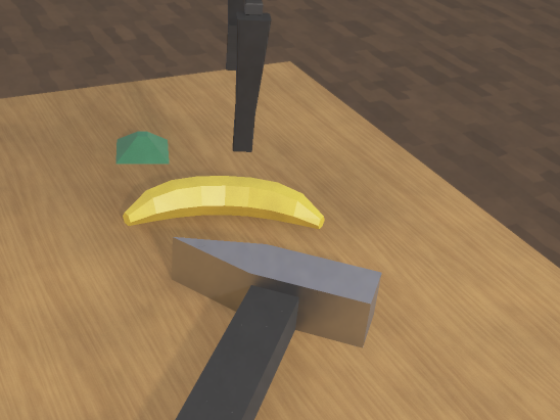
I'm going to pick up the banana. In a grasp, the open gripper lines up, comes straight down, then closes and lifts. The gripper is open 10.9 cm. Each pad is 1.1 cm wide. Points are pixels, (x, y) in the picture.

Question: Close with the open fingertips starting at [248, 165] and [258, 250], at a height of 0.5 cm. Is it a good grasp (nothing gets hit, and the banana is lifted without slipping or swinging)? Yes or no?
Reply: Yes
